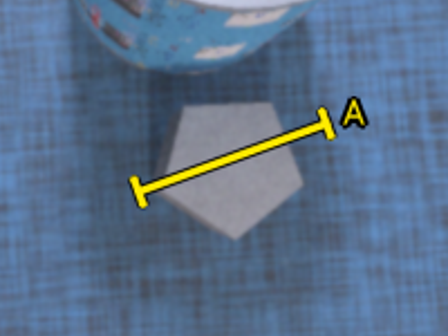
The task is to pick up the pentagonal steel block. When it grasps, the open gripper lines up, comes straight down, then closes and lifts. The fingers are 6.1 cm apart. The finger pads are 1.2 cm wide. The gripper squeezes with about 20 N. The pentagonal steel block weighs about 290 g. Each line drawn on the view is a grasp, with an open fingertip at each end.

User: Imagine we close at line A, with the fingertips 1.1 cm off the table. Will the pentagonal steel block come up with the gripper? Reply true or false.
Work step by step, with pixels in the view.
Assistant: Open fingertips: (138, 191) and (326, 123)
Way in: clear.
The fingers overlap it by 2.8 cm from their tips.
Width at the pads: 3.6 cm
Once gripped, the pads press on it head-on.
Weight: about 290 g
Center of mass: (219, 165), 0.2 cm horizontally from the middle of where it's gripped
The pads can hold that.
Answer: true
